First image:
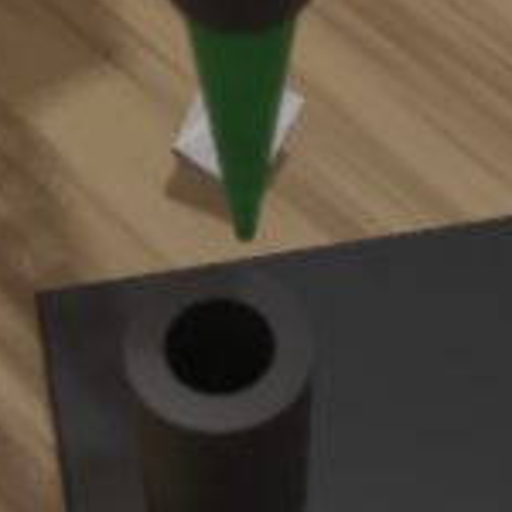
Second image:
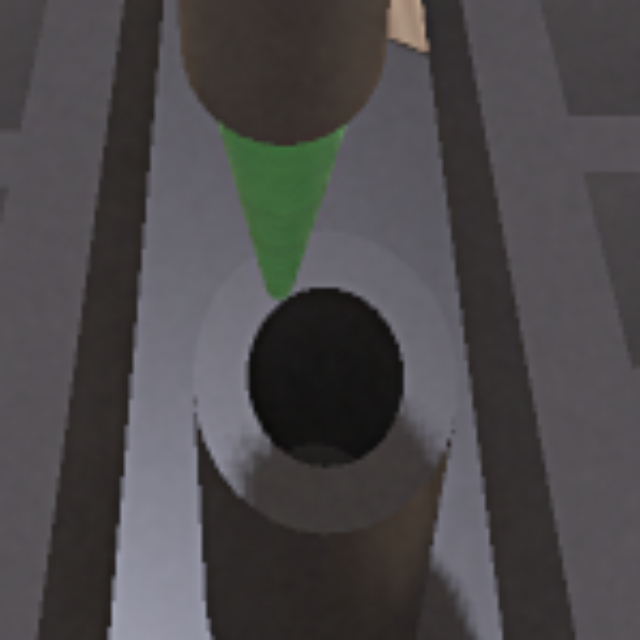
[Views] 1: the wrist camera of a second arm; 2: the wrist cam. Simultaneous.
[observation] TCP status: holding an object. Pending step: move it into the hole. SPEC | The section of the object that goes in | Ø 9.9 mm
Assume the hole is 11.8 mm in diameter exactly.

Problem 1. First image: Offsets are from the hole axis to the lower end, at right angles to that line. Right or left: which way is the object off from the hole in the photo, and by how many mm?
Right, 3 mm
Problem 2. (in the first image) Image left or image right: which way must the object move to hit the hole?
Image left
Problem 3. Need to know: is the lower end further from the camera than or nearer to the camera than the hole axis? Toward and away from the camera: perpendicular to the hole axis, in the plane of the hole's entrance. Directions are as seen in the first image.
Further
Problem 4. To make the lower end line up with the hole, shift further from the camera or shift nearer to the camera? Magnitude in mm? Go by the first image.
Nearer, 2 mm
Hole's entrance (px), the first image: (219, 346)
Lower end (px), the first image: (245, 234)
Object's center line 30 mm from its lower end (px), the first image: (241, 29)
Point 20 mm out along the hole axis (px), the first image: (214, 241)
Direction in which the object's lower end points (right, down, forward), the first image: [-0.02, 0.49, 0.87]
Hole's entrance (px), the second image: (325, 374)
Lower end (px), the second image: (279, 284)
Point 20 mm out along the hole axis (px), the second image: (331, 268)
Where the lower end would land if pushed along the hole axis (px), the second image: (277, 378)
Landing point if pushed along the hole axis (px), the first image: (246, 327)
